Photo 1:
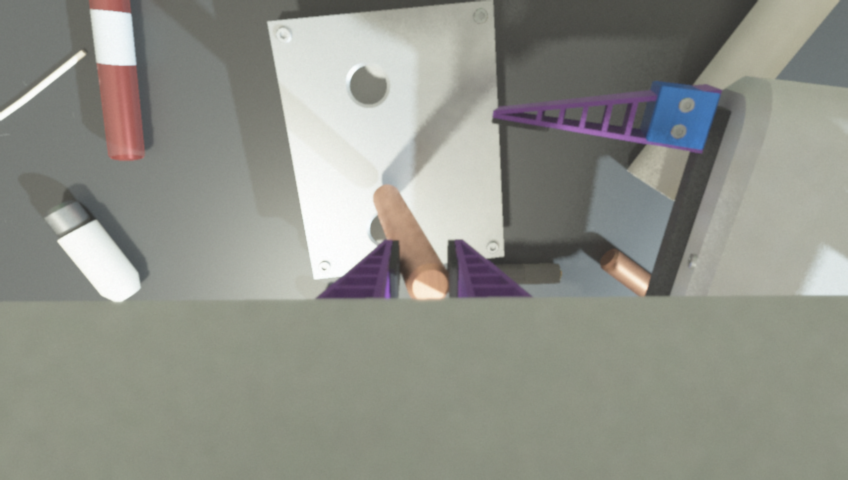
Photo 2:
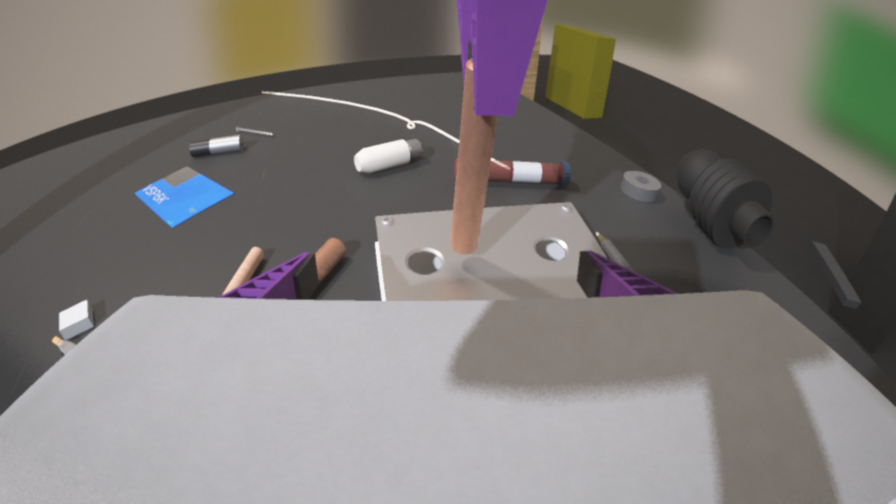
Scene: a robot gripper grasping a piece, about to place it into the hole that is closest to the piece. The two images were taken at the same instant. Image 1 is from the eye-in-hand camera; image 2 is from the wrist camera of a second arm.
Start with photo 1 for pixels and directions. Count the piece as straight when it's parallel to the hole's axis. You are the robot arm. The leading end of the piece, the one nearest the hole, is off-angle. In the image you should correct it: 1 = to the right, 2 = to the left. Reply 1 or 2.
1
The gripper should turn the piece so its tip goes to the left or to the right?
So the tip goes to the right.
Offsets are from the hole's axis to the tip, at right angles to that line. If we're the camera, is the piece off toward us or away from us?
toward us
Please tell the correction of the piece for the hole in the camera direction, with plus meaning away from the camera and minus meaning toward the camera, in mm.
+17 mm
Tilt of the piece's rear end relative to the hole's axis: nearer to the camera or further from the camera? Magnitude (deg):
further, 1 degree
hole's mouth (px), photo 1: (386, 229)
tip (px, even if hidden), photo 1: (386, 197)
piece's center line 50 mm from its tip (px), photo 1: (406, 237)
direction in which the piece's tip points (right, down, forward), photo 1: [-0.20, -0.35, 0.92]
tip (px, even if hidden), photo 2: (463, 246)
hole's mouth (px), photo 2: (424, 260)
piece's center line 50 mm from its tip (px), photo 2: (474, 157)
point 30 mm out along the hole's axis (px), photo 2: (426, 208)
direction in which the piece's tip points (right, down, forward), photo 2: [-0.06, 0.64, 0.76]
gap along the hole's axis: 0.9 cm
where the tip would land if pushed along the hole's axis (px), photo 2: (462, 260)
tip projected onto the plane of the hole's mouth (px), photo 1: (386, 192)
